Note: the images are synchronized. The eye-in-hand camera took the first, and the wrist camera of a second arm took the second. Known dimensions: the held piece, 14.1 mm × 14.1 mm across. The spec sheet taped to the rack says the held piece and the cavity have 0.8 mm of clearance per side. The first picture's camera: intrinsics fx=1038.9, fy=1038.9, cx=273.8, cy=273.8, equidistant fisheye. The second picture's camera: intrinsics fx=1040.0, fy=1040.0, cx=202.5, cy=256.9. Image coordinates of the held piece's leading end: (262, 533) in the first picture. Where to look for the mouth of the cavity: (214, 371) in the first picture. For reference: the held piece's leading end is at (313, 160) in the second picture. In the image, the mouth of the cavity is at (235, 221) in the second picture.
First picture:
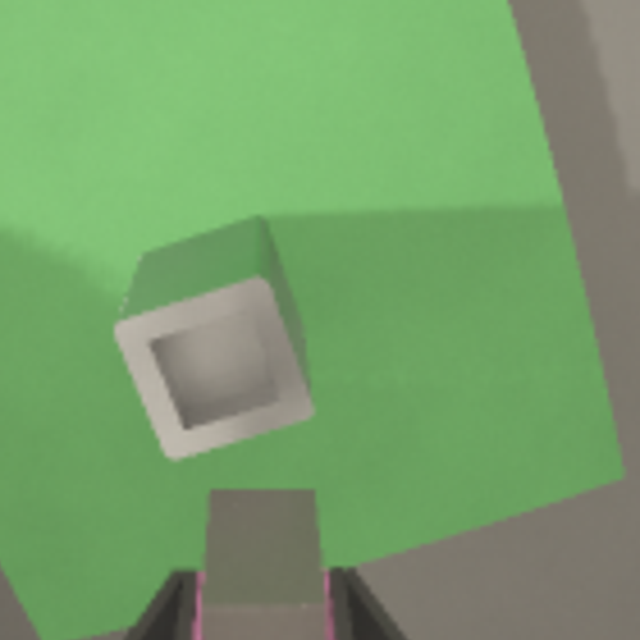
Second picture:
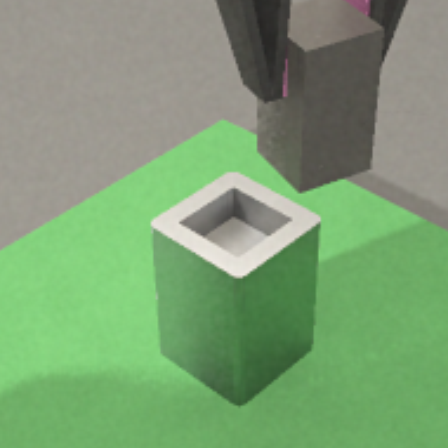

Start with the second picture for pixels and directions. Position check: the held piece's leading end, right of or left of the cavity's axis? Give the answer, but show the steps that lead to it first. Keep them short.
Tip at (313, 160), cavity at (235, 221)
Gap along the axis ≈ 20.9 mm
Pushed straight in, it lands at (308, 254)
Its miss has a component of 73.1 px right
Scale that way ≈ 5.34 px/mm
Offset = 73.1 / 5.34 = 13.7 mm
Answer: Right
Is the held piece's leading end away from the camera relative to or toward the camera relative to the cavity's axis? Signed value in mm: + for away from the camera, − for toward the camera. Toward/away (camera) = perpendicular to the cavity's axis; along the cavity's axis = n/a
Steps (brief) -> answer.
The second picture: tip at (313, 160), cavity at (235, 221)
The first picture: tip at (262, 533), cavity at (214, 371)
Let g be the gap along the axis, d the offset away from the second picture's camera, and s the offset to the right in the second picture
s ≈ 13.7 mm
In the second picture it looks 10.3 mm out along the axis: 0.79 g + 0.62 d - 0.03 s = 10.3
In the first picture it looks 21.5 mm out along the axis: 0.4 g - 0.83 d + 0.39 s = 21.5
Solving: g = 20.9 mm, d = -9.4 mm
Answer: -9.4
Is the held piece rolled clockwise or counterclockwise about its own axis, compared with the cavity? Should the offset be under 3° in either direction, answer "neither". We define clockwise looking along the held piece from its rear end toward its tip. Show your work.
Across its tip, its midline runs from (277, 172) to (347, 148)
Matched to the cavity, that would run from (286, 178) to (338, 143)
So it's rolled about 18° clockwise
Answer: Clockwise
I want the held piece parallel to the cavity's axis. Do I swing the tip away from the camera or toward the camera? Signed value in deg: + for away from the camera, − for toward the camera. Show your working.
Tip at (313, 160)
20 mm back along its center line: (318, 56)
If it were straight, that would be at (318, 56)
The difference has a component of 0.0 px away from the camera
At about 3.14 px/mm, that's 0.0 / 3.14 = 0.0 mm
Its rear end leans asin(0.0 / 20) = 0° that way
Answer: 0
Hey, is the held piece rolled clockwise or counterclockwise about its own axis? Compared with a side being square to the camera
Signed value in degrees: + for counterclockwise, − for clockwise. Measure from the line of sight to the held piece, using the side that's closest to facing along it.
34
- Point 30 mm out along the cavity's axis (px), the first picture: (206, 469)
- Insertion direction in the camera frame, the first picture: [-0.02, -0.31, 0.95]
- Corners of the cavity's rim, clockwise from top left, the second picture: (178, 222), (233, 186), (293, 219), (238, 258)
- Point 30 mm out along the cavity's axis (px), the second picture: (234, 84)
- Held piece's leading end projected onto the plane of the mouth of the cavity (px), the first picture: (261, 460)
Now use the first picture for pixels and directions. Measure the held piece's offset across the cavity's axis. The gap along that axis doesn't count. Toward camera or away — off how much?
14.8 mm away from the camera.
